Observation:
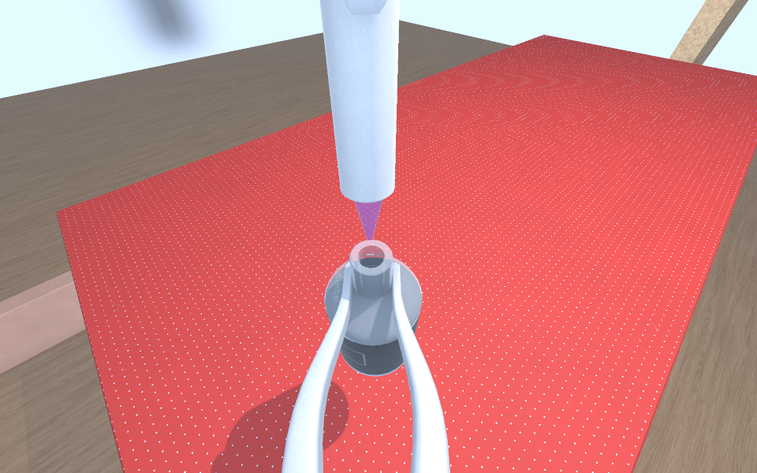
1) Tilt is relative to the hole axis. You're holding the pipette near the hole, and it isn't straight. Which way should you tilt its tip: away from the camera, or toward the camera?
away

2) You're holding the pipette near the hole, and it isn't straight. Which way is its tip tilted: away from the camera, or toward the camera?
toward

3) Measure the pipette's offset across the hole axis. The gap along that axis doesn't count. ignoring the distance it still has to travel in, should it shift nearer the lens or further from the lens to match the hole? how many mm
further from the lens, 5 mm

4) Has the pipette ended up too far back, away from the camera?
No
